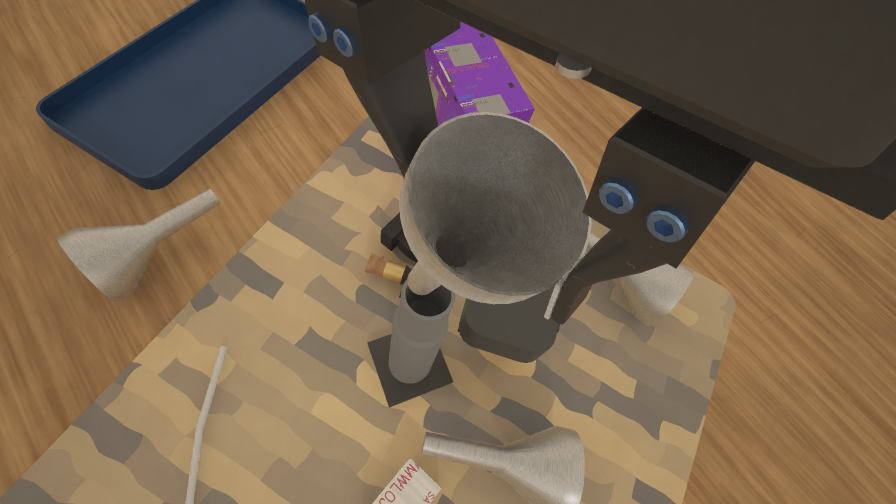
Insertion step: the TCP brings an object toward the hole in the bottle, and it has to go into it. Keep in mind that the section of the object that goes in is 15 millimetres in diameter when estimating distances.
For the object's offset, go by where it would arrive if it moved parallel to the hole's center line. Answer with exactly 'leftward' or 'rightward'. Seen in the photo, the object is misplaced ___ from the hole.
leftward
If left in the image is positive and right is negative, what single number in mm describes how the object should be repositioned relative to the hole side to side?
-4.4 mm
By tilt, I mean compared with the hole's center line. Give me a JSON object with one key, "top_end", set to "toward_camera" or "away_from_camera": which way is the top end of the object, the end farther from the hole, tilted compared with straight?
{"top_end": "toward_camera"}
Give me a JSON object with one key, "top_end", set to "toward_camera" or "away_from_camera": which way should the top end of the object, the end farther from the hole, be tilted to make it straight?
{"top_end": "away_from_camera"}
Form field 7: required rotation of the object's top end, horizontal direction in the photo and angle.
Left, 11°
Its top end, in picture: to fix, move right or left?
left
